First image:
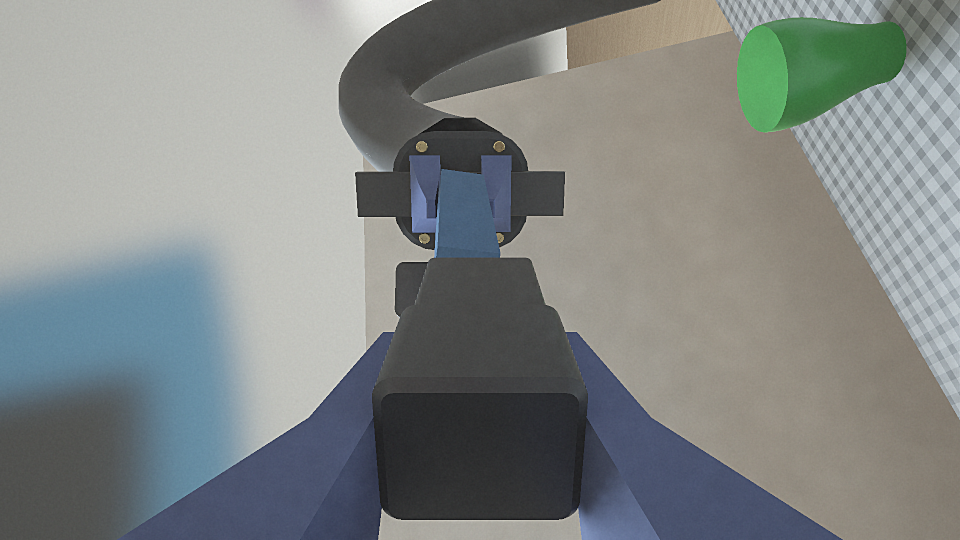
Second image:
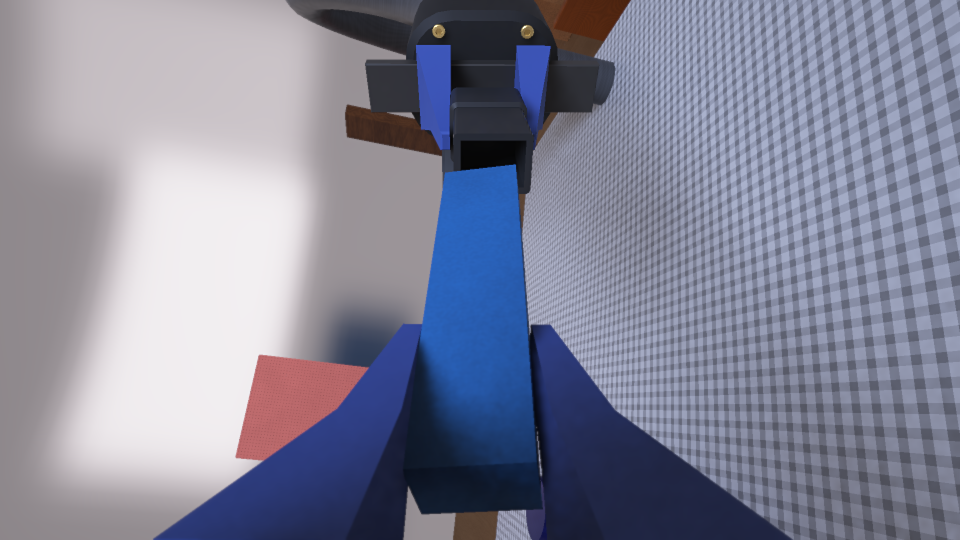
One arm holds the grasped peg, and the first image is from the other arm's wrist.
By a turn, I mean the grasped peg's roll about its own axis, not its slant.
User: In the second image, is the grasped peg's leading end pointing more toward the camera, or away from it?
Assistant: away

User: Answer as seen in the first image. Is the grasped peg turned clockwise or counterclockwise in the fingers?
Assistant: clockwise

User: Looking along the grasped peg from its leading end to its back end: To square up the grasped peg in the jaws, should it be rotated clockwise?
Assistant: no

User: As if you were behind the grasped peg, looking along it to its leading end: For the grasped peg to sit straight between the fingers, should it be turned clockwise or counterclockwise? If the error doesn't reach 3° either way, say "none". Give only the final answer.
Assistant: clockwise

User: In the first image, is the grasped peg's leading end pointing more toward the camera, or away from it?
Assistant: toward
